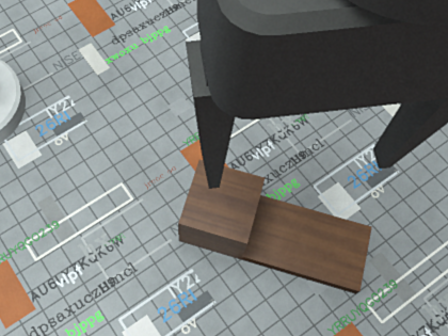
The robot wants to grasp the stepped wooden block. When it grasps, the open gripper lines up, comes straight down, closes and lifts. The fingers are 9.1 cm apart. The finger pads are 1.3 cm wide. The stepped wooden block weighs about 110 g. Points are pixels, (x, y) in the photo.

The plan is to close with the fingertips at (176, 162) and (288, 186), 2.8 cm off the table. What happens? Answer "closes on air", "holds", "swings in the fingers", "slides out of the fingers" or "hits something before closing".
holds
